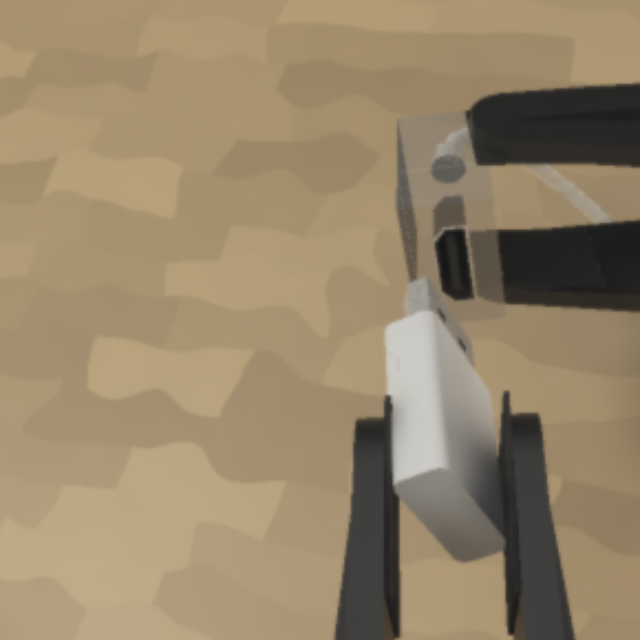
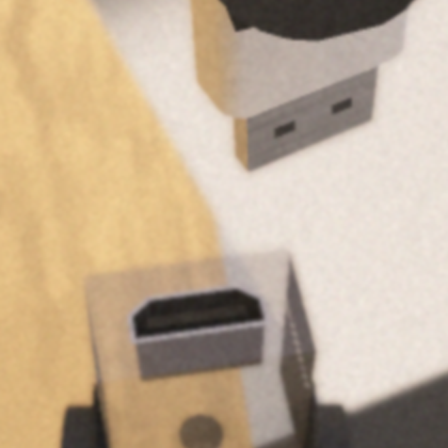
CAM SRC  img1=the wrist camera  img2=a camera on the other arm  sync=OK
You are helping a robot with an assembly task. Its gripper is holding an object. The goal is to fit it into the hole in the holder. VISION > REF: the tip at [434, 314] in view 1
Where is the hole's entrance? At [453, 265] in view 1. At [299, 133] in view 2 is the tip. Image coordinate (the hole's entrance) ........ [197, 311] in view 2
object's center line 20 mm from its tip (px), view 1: [444, 424]
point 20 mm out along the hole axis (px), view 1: [458, 350]
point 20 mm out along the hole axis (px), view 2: [192, 191]
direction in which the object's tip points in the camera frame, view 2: [0.06, 0.49, 0.87]
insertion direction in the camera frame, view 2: [0.03, 0.52, 0.85]
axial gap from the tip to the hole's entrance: 2.4 cm
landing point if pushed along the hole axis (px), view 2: [287, 283]
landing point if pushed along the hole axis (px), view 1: [431, 212]
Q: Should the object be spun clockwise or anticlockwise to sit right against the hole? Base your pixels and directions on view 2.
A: clockwise
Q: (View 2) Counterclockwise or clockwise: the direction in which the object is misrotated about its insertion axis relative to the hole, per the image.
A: counterclockwise
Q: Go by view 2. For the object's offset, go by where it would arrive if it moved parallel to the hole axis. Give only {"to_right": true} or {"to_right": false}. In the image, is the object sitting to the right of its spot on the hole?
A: {"to_right": true}
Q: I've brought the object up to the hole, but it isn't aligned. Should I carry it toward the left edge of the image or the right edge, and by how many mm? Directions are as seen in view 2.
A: The left edge, 10 mm
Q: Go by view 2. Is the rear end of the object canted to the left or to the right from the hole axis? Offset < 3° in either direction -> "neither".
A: neither
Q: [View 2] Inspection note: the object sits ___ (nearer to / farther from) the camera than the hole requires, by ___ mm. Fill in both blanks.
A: Farther from, 4 mm
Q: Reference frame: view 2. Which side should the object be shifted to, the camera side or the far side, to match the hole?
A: The camera side, 4 mm.
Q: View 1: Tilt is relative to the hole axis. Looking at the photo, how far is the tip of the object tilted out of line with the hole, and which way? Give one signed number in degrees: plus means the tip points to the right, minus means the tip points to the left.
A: -2°
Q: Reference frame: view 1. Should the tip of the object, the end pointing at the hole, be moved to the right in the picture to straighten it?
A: Yes
